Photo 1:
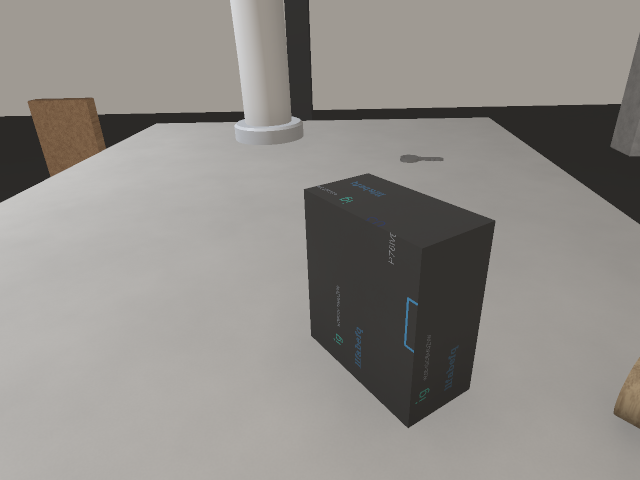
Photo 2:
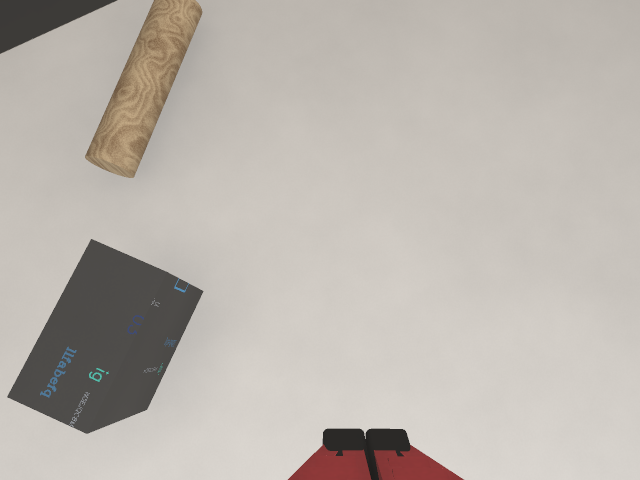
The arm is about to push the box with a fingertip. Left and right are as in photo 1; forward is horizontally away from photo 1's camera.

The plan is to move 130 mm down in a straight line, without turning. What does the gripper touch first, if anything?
Nothing
